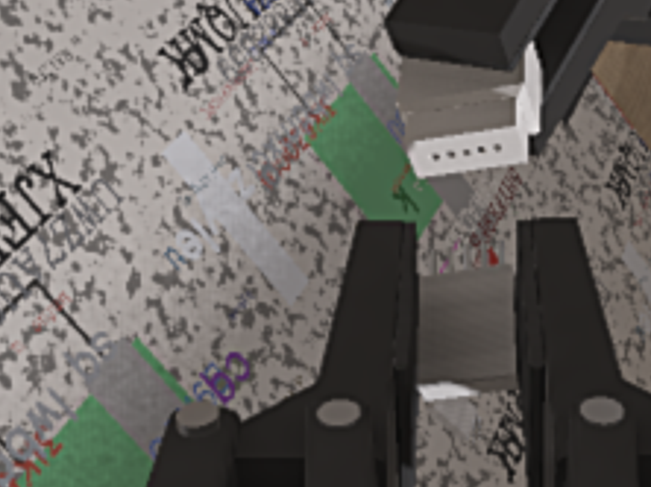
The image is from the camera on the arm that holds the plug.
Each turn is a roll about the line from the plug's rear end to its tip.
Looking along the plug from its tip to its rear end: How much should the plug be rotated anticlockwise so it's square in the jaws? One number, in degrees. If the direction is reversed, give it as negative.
12

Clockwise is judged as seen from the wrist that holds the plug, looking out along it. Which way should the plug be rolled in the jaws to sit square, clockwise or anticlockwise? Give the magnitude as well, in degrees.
clockwise, 12°

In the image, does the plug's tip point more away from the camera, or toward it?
away

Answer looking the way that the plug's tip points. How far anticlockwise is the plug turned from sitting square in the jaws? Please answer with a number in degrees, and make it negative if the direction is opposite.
12
